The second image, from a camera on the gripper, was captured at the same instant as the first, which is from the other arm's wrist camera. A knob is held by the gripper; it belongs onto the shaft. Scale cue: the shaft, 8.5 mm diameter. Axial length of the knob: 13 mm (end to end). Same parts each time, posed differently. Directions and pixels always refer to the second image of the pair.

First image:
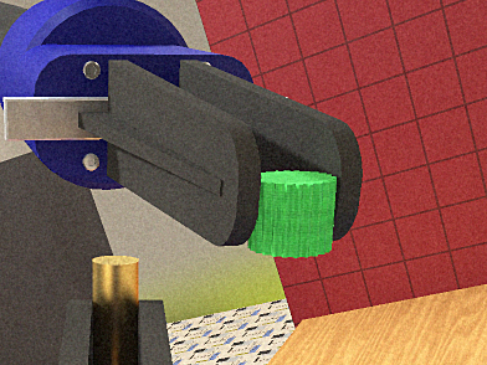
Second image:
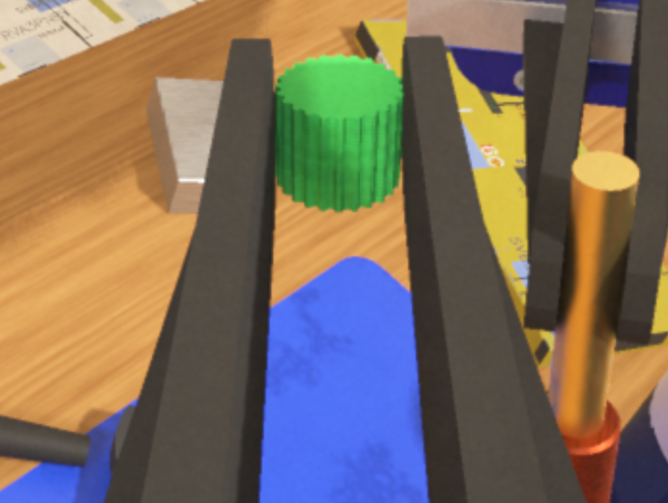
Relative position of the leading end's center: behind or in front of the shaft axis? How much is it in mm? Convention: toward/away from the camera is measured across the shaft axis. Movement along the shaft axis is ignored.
in front, 5.6 mm
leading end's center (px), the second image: (337, 176)
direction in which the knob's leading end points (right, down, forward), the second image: [-0.03, 0.85, 0.52]

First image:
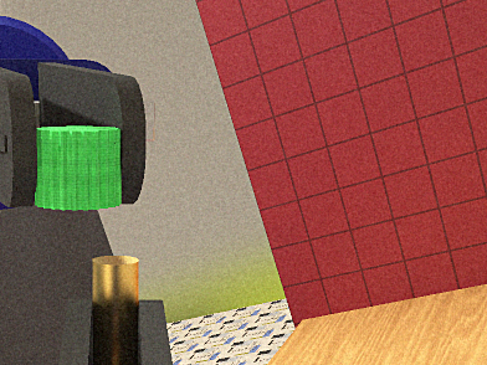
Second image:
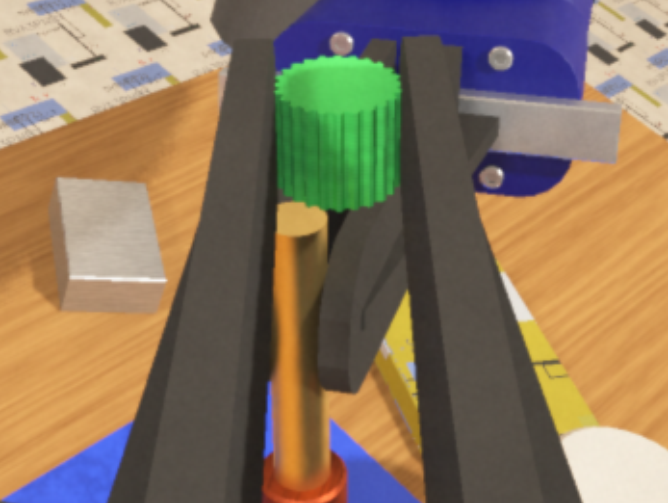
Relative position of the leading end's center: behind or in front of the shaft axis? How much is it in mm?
in front, 5.6 mm
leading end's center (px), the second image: (338, 177)
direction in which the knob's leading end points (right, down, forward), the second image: [0.00, 0.88, 0.48]

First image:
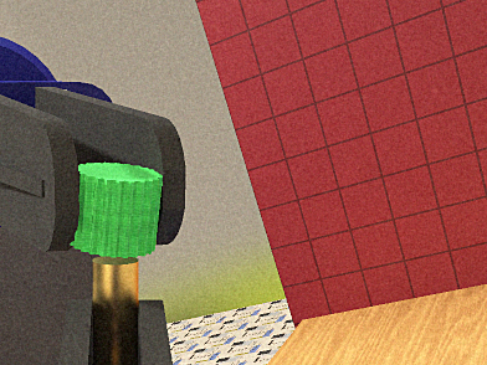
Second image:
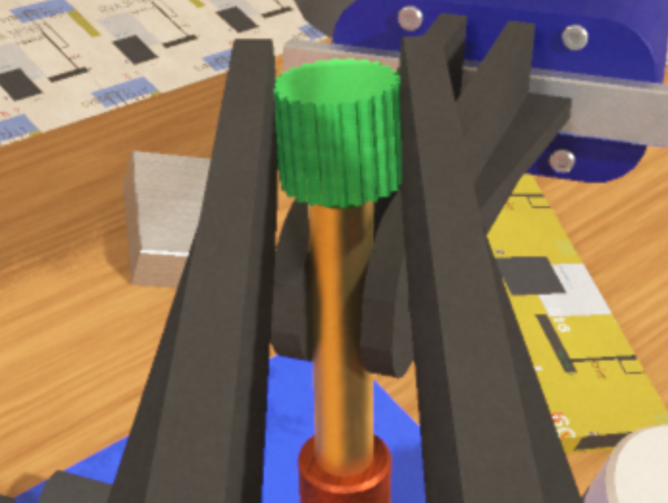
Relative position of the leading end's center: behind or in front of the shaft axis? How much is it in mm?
in front, 1.3 mm
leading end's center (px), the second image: (342, 179)
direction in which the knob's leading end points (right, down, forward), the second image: [0.06, 0.92, 0.38]

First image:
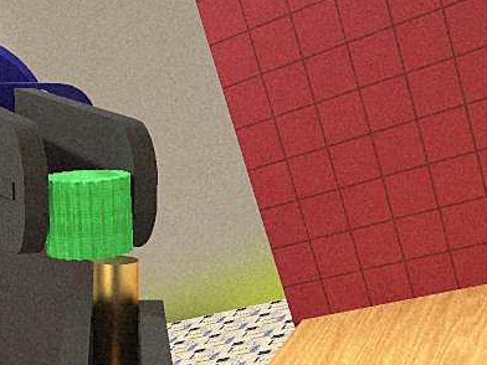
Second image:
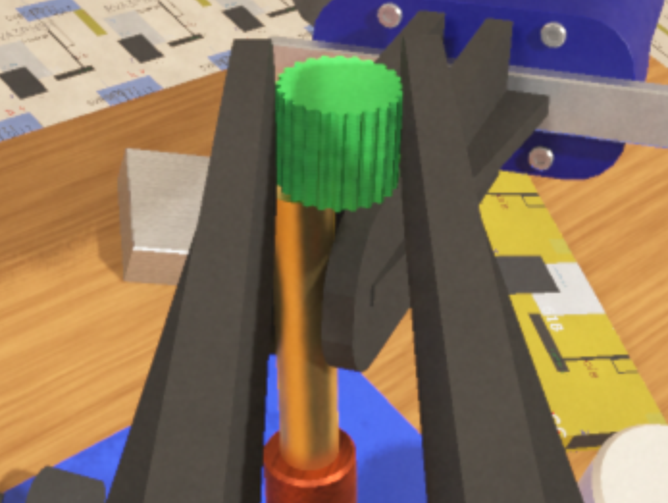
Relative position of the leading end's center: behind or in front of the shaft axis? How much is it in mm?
in front, 1.3 mm
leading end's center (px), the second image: (336, 177)
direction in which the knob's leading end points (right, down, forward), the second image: [-0.04, 0.88, 0.48]
